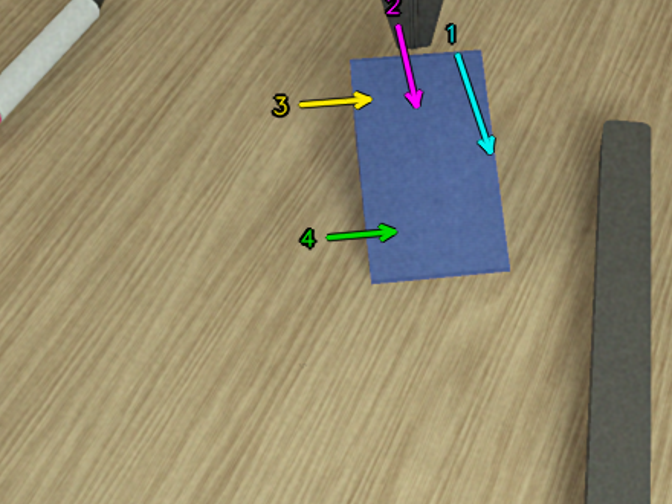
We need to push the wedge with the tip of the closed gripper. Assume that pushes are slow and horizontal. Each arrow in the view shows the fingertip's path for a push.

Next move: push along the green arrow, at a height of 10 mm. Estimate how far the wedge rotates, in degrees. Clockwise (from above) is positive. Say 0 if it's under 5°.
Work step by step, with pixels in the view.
The push goes from [328, 237] to [393, 231].
In the view, it goes mostly right.
The center of mass is at [424, 154]. Projected to the push's height, it's at [424, 164].
The push's line passes below the center of mass.
Pushing right, below the center of mass, turns it counterclockwise.
Answer: -17
